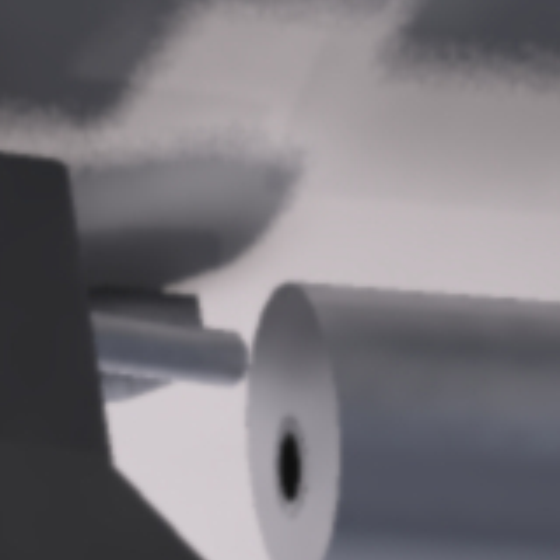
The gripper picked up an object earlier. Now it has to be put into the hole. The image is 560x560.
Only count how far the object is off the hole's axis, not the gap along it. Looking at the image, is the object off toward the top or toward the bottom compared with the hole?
It's off toward the top of the image.
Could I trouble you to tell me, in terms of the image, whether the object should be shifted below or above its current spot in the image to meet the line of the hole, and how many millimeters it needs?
Below, 6.9 mm
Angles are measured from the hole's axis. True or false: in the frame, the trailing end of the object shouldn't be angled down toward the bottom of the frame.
False
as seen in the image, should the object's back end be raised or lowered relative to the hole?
it should be lowered.
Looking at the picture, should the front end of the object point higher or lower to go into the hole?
higher
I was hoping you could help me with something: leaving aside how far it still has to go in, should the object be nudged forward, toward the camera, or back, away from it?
forward
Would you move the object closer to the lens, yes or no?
Yes
